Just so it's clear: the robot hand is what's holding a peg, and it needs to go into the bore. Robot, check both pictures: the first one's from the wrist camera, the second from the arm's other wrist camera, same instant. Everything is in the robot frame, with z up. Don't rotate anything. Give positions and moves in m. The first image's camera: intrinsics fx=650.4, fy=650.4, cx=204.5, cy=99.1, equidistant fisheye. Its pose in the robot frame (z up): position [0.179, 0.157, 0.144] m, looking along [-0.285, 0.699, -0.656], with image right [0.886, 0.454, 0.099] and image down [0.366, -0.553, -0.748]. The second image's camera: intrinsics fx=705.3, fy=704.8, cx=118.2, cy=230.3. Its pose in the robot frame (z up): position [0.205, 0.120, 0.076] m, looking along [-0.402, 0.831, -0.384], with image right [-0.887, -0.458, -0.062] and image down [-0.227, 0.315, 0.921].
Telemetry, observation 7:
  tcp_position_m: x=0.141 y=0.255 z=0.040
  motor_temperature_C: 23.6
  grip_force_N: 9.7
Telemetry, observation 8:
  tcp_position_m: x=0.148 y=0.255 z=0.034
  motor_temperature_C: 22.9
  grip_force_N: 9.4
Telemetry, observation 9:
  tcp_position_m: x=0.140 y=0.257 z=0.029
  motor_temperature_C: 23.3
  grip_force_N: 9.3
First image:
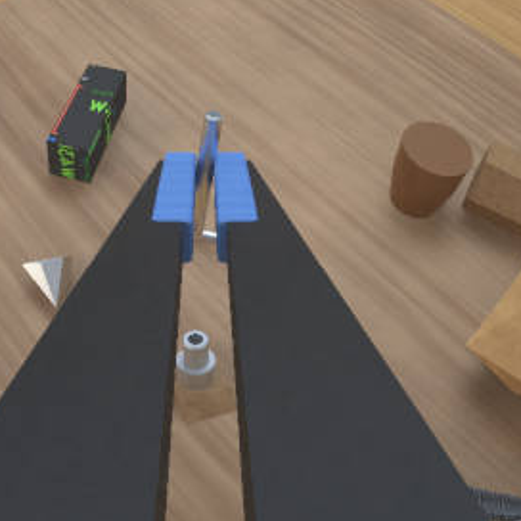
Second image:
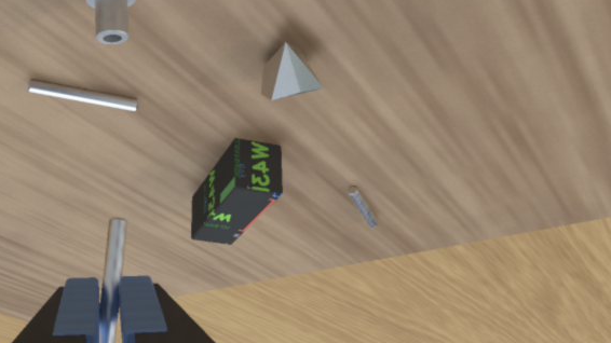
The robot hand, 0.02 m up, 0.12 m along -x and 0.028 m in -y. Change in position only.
x=-0.120 y=-0.028 z=0.020
